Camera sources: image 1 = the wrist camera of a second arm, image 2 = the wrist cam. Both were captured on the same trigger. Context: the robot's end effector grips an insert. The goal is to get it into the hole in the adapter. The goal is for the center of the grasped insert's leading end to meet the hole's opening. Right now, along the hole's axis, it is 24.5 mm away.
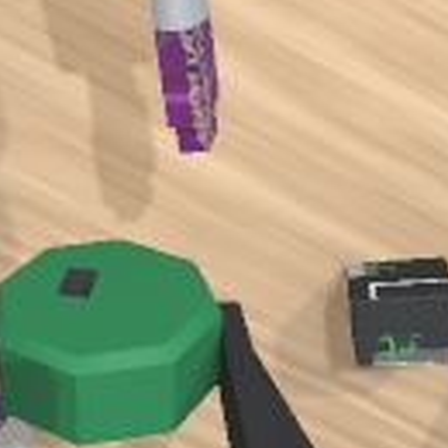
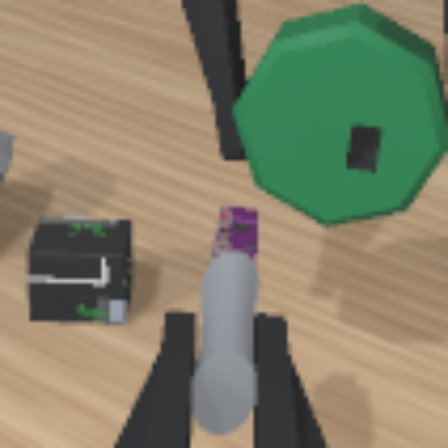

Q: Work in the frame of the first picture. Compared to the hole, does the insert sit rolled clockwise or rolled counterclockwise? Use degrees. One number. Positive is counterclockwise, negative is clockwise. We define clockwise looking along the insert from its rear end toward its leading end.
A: -4
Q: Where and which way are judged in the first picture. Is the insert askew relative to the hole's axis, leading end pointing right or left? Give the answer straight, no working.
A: right
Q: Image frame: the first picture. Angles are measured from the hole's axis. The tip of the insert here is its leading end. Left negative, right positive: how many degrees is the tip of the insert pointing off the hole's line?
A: 8°
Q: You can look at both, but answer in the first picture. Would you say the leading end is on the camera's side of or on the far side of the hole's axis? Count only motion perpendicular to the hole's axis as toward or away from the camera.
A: far side
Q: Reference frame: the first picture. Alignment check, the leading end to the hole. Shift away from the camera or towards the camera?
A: towards
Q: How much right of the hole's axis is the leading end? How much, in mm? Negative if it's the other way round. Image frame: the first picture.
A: 22
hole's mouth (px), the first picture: (78, 282)
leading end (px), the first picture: (199, 142)
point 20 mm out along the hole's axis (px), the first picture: (73, 183)
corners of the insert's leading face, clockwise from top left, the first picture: (189, 133), (217, 132), (208, 151), (180, 152)
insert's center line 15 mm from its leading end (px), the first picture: (187, 61)
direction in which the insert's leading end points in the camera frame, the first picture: [0.16, 0.89, 0.42]
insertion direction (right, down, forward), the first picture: [0.03, 0.89, 0.45]
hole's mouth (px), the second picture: (363, 148)
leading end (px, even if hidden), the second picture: (233, 228)
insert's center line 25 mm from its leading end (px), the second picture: (229, 295)
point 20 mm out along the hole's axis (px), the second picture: (356, 187)
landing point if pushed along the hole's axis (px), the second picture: (253, 177)
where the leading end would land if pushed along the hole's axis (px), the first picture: (197, 263)
